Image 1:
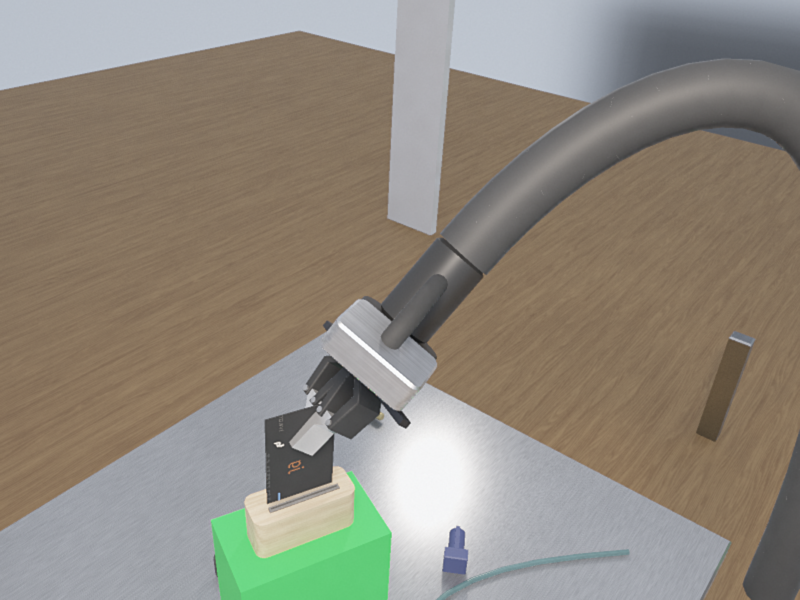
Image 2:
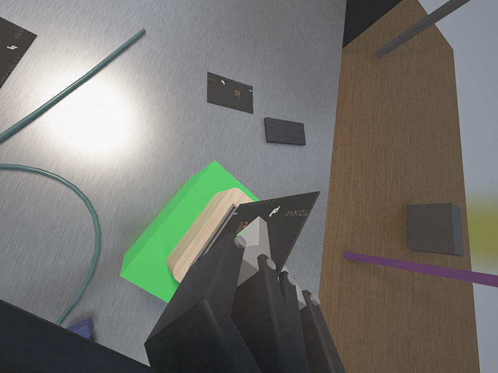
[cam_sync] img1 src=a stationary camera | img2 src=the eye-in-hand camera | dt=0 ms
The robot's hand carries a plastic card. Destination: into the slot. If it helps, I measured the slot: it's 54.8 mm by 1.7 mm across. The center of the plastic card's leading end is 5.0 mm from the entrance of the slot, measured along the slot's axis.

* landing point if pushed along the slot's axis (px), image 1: (300, 497)
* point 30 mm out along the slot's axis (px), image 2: (231, 238)
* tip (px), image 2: (221, 232)
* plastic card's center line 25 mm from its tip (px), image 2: (234, 234)
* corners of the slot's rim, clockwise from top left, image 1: (271, 507), (335, 485), (336, 486), (272, 509)
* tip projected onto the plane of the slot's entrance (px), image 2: (218, 232)
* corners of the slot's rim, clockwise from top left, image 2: (233, 206), (234, 208), (195, 266), (193, 265)
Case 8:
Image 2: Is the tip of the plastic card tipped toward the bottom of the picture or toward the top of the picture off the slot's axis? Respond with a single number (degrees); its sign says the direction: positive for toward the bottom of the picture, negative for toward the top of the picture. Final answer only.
0
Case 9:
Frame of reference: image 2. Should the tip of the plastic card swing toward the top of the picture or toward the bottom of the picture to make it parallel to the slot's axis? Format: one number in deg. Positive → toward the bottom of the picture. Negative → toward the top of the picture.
0
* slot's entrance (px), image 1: (304, 497)
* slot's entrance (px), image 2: (215, 234)
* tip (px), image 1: (300, 493)
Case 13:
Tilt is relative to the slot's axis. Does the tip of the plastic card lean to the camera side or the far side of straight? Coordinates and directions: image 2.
It leans to the far side, by 2°.
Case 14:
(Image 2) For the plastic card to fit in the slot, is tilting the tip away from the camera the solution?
No
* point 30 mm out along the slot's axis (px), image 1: (303, 469)
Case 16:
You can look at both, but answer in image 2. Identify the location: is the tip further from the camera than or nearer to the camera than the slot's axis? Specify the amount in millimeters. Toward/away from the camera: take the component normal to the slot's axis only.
2.2 mm further
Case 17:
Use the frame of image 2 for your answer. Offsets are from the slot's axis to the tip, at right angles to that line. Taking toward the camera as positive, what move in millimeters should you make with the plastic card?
2.2 mm
